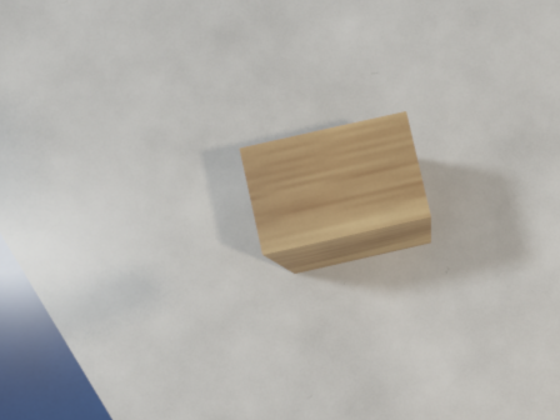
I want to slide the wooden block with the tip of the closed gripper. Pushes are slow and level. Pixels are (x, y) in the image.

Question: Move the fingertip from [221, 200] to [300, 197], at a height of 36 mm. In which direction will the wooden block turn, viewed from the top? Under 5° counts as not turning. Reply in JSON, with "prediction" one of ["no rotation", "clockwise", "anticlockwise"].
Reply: {"prediction": "no rotation"}
